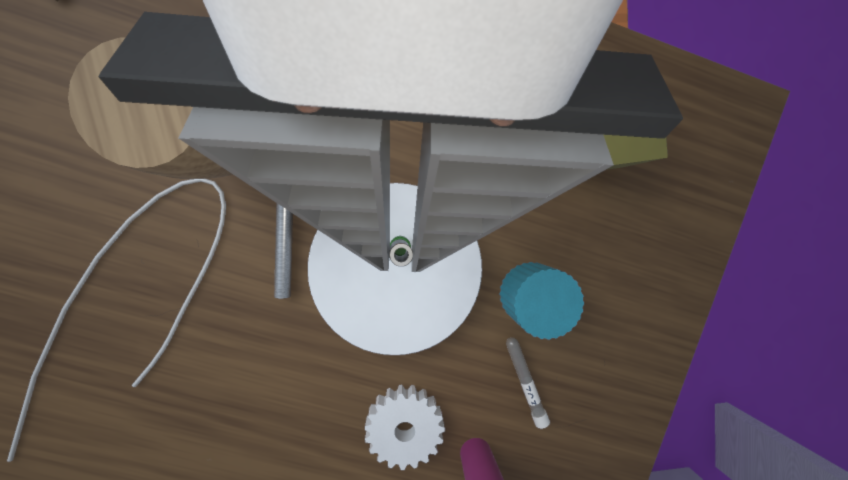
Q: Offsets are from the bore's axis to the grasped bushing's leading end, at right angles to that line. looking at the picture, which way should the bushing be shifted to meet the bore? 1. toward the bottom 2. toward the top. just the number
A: 1
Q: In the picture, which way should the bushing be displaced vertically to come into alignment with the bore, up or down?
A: Down
